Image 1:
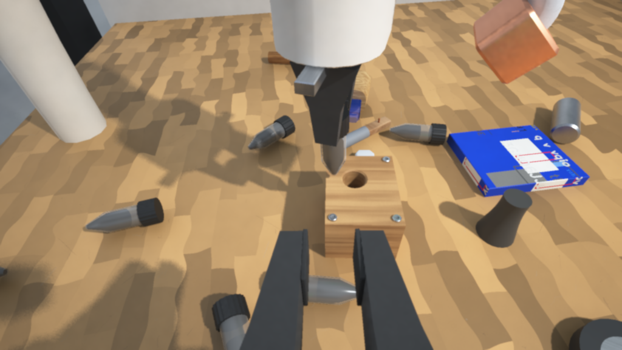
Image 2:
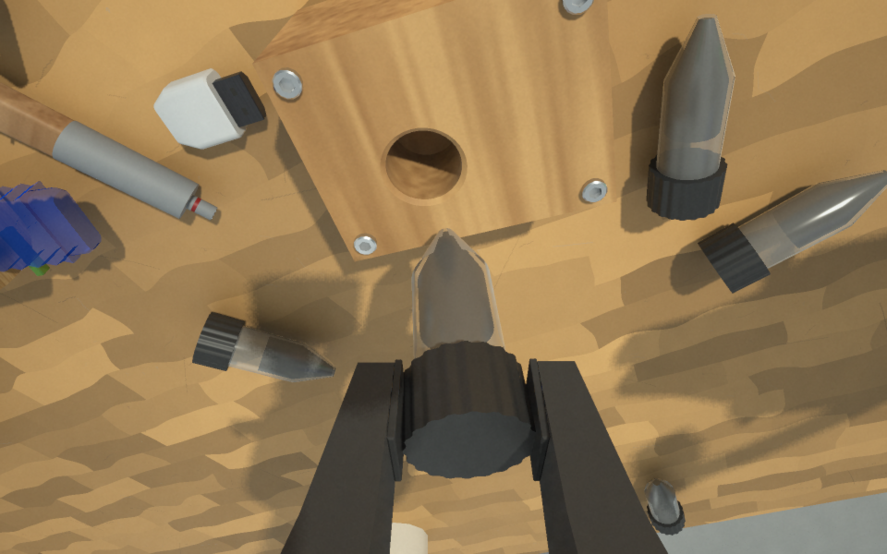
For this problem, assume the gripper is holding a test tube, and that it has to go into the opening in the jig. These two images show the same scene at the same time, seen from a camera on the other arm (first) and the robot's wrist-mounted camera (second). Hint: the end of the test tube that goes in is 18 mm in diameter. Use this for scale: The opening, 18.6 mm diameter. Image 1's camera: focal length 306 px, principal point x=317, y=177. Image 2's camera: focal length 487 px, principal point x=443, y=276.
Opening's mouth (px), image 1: x=354, y=178
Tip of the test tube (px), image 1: x=334, y=173
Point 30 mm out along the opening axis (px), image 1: x=356, y=149
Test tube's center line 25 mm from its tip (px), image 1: x=333, y=149
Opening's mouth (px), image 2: x=423, y=169
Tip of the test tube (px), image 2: x=445, y=235
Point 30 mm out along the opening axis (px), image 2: x=421, y=245
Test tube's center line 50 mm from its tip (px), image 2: x=465, y=409
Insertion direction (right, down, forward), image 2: [-0.01, -0.66, 0.75]
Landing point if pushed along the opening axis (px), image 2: x=445, y=220
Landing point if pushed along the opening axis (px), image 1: x=333, y=179

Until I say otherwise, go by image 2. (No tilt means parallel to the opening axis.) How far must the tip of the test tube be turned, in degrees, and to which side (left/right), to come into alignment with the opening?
3.1 degrees, right

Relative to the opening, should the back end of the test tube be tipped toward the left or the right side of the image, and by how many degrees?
Toward the left side, 3.1 degrees

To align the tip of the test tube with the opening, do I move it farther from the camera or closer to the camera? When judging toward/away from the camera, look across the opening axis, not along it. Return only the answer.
Closer

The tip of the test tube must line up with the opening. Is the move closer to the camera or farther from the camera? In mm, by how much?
Closer, 15 mm

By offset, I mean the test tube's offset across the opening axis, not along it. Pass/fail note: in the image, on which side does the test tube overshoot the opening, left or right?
Right

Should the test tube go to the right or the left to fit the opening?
It should go to the left.

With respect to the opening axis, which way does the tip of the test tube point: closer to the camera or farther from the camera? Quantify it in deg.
Closer, 1.5°

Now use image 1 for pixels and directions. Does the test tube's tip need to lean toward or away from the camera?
It needs to lean toward the camera.

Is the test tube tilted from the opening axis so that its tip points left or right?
Right

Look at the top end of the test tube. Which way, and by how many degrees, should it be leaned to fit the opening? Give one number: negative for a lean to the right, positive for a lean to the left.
-2.1°
